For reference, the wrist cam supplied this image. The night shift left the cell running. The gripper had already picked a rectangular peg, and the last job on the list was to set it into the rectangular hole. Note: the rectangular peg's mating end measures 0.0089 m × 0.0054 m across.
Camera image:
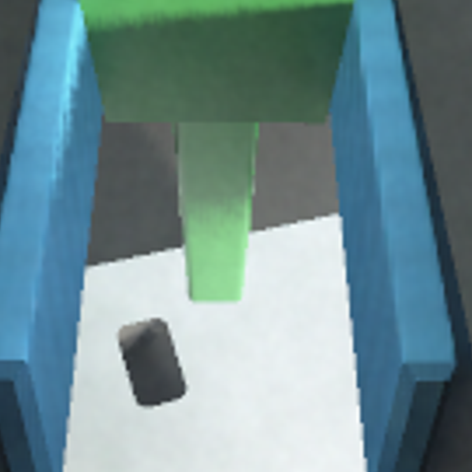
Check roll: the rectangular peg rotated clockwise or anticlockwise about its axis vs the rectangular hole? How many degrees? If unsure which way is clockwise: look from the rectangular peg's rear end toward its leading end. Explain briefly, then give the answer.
Across its leading end, its midline runs from [193, 259] to [237, 259]
Matched to the rectangular hole, that would run from [194, 266] to [236, 252]
So it's rolled about 19° clockwise
Answer: Clockwise, 19°
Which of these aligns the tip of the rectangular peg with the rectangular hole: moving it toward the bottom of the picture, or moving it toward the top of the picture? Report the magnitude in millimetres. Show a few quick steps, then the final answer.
Leading end at [215, 259], rectangular hole at [151, 361]
Gap along the axis ≈ 27.6 mm
Pushed straight in, it lands at [141, 341]
Its miss has a component of 19.2 px toward the top of the picture
Scale that way ≈ 8.17 px/mm
Offset = 19.2 / 8.17 = 2.4 mm
Answer: Down, 2.4 mm
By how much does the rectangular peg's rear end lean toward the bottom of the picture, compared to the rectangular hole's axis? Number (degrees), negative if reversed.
5
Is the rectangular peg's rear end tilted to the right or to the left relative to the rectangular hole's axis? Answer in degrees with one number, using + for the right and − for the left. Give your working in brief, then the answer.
Leading end at [215, 259]
30 mm back along its center line: [216, 142]
If it were straight, that would be at [341, 119]
The difference has a component of 119.5 px to the left
At about 12.45 px/mm, that's 119.5 / 12.45 = 9.6 mm
Its rear end leans asin(9.6 / 30) = 19° that way, so its leading end points to the right
Answer: -19
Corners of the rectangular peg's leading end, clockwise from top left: [193, 221], [237, 221], [238, 298], [192, 298]
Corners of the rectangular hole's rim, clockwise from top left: [113, 327], [164, 315], [189, 396], [138, 410]
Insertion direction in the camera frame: [-0.32, 0.49, 0.81]
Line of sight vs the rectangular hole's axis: 23°
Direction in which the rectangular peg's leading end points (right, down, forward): [0.00, 0.43, 0.90]
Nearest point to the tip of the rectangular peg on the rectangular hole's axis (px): [228, 283]
